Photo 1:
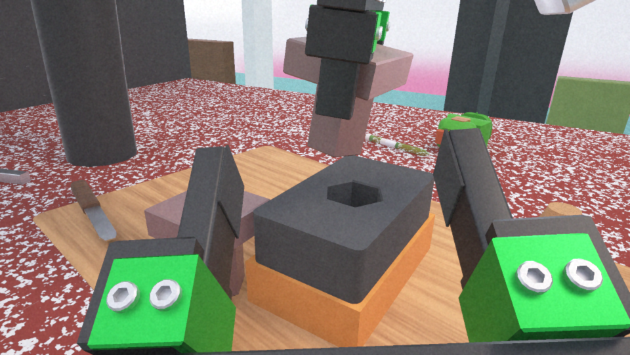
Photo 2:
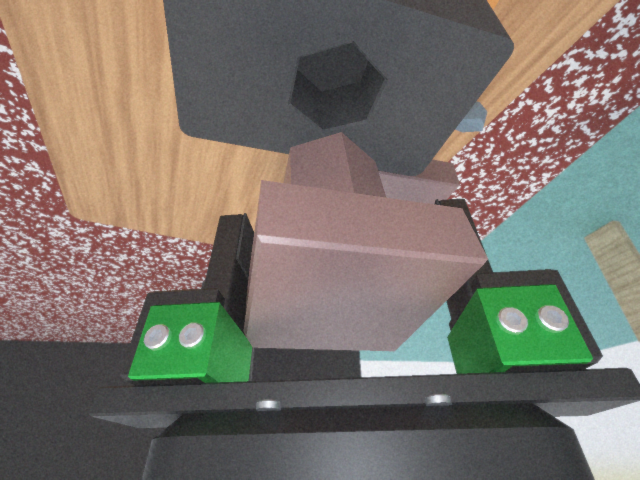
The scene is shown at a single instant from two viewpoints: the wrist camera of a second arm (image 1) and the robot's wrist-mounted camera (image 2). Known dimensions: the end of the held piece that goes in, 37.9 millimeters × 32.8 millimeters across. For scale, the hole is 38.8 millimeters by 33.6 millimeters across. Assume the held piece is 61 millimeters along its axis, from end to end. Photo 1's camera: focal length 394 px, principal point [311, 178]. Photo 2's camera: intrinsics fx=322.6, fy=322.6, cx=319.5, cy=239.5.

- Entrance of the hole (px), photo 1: [353, 192]
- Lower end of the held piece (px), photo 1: [333, 145]
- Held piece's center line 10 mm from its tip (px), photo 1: [336, 130]
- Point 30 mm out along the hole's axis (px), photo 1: [356, 147]
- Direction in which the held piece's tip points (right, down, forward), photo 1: [-0.15, 0.86, 0.48]
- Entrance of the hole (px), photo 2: [336, 93]
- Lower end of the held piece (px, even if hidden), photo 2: [327, 173]
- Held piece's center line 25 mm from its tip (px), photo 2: [333, 218]
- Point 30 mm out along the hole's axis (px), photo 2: [340, 145]
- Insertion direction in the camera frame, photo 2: [-0.02, -0.85, 0.52]
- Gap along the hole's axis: 28.4 mm
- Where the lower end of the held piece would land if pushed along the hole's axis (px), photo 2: [325, 125]
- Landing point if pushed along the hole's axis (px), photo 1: [331, 186]
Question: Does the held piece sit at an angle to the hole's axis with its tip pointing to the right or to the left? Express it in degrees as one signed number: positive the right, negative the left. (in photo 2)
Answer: -3.6
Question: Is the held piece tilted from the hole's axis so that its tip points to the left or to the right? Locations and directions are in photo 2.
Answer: Left
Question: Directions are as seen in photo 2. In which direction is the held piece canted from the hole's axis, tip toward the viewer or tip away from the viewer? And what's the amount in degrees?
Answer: 8.9 degrees away
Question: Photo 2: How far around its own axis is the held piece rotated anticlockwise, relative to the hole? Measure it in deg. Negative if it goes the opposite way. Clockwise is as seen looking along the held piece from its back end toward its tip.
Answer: 0.8
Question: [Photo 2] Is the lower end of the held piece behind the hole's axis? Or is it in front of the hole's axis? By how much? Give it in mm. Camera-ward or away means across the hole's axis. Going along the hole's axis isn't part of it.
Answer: 15.0 mm behind
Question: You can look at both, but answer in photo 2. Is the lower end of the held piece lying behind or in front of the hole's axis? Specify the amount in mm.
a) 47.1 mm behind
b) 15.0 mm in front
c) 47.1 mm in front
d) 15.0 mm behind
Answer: d
